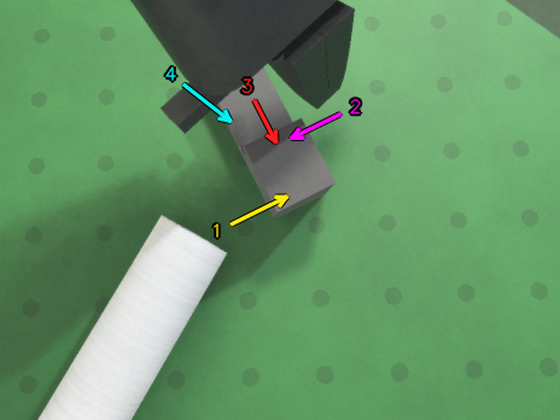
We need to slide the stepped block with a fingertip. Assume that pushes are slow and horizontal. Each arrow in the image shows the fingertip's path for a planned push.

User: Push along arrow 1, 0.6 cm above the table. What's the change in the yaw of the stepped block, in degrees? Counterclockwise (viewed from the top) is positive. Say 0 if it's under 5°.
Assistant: 16
